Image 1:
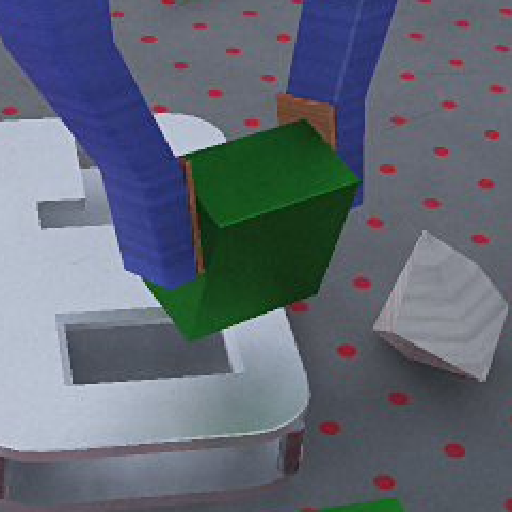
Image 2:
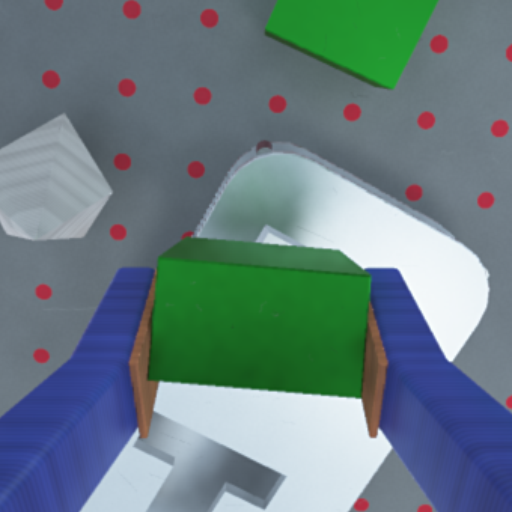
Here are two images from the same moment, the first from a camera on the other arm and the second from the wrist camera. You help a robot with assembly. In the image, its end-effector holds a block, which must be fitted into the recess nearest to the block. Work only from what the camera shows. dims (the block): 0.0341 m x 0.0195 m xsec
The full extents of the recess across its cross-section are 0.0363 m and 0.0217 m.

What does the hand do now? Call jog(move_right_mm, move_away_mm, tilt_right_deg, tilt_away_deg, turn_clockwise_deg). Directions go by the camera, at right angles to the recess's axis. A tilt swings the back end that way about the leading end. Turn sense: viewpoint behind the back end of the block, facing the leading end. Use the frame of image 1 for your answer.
jog(-17.6, 0.8, -8, 10, 25)

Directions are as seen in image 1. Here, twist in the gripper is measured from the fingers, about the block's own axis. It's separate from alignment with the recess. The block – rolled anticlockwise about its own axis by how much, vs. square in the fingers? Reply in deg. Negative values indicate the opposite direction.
-5

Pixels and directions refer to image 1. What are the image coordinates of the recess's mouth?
[148, 342]

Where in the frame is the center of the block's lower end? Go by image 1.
[229, 287]

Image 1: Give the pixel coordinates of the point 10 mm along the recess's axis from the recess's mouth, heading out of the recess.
[148, 307]

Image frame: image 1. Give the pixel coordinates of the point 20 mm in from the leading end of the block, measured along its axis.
[249, 220]

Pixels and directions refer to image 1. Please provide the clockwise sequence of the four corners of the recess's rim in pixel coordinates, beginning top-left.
[64, 318], [218, 308], [234, 367], [73, 379]

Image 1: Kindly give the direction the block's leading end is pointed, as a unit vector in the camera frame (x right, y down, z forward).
[-0.18, 0.54, 0.82]

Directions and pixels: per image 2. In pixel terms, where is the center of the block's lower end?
[259, 286]

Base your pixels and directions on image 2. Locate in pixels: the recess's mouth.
[309, 302]

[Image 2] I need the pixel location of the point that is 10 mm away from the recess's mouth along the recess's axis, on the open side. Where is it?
[313, 321]

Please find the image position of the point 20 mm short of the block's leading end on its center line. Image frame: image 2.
[259, 307]

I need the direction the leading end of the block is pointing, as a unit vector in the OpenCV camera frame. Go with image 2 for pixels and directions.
[0.00, 0.04, 1.00]

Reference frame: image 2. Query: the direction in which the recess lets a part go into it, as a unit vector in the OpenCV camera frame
[0.00, -0.19, 0.98]

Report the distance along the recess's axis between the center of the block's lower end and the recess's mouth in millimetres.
17.0 mm

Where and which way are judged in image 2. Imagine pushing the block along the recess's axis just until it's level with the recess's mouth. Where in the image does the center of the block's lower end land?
[258, 258]

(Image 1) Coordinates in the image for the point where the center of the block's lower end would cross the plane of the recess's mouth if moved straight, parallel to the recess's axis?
[225, 348]
